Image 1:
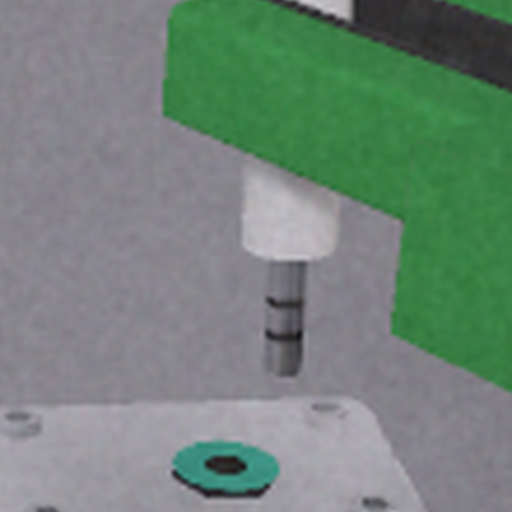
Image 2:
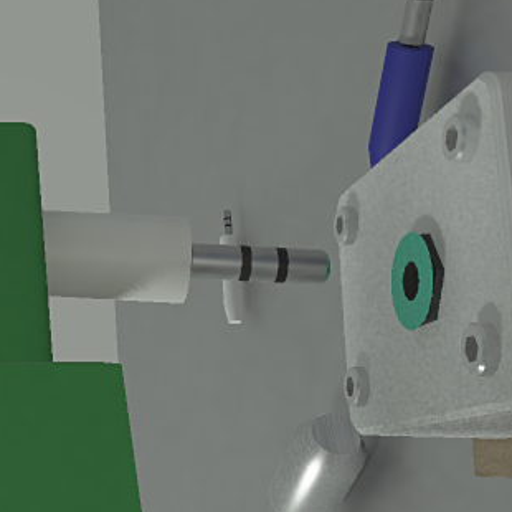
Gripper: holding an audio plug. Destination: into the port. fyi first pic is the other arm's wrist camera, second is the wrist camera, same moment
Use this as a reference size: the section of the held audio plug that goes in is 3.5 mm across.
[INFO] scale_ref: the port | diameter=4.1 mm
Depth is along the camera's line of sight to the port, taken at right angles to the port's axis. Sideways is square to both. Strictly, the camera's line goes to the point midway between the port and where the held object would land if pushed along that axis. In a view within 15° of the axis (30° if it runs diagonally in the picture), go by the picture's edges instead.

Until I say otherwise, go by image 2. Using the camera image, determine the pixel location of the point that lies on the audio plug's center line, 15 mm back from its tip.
(173, 259)

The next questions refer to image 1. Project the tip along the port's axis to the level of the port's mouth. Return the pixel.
(274, 463)

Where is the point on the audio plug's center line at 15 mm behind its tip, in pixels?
(289, 233)

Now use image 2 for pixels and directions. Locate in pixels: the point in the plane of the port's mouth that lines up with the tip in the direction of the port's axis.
(430, 269)

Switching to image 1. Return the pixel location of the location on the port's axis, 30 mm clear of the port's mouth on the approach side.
(246, 192)

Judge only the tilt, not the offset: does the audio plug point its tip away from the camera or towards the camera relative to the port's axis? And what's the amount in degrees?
2° towards

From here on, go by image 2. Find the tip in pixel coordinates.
(326, 267)

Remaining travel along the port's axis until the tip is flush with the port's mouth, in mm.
10 mm

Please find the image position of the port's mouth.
(411, 281)

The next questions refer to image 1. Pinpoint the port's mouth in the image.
(226, 465)

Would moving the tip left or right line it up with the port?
left

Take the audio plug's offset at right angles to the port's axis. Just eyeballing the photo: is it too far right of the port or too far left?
It's too far right.

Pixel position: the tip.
(281, 373)

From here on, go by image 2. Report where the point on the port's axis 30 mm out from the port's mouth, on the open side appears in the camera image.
(118, 274)
